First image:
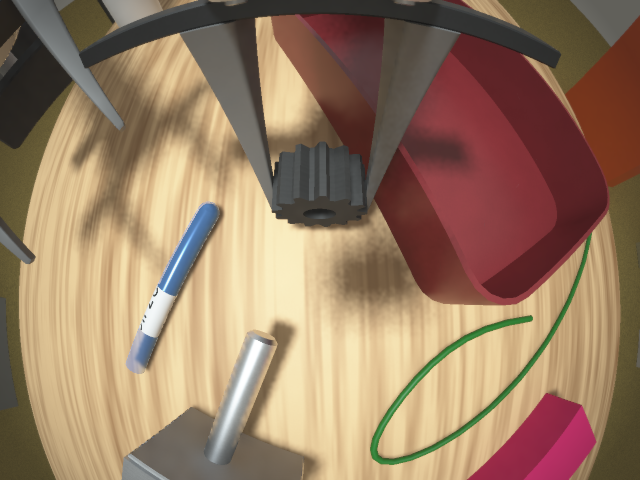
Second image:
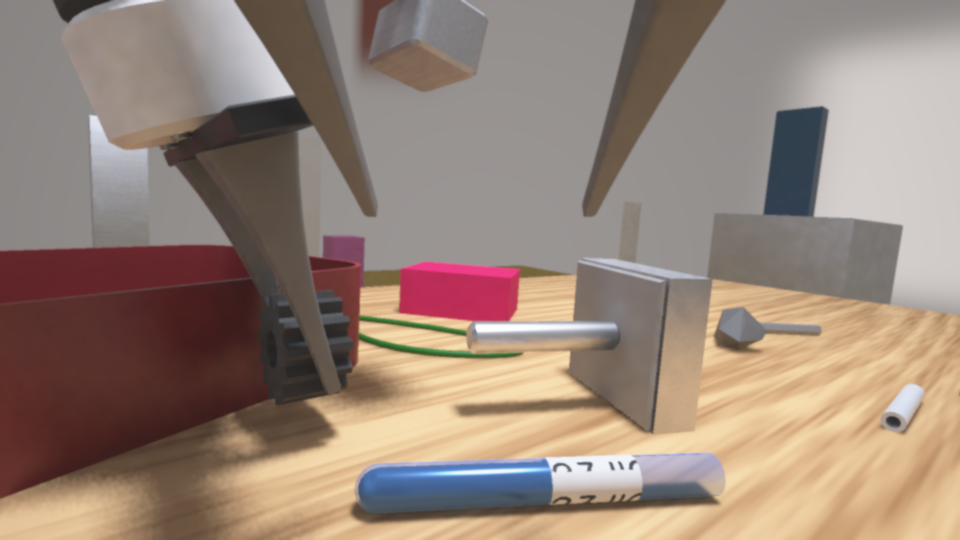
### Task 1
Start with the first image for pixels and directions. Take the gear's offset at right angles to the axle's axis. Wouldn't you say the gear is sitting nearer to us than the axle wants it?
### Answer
No
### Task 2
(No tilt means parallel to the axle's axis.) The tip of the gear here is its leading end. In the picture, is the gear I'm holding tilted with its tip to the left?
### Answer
No
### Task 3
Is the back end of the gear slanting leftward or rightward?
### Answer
It slants leftward.
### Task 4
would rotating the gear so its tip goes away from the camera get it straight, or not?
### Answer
yes
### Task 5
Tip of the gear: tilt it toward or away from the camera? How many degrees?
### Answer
Away, 4°
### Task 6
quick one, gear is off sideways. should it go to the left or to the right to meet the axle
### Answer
to the left
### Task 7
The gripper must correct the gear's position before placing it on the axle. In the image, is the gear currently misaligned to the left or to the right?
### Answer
To the right
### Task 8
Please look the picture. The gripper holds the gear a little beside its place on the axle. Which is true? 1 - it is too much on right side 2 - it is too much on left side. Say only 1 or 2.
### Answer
1
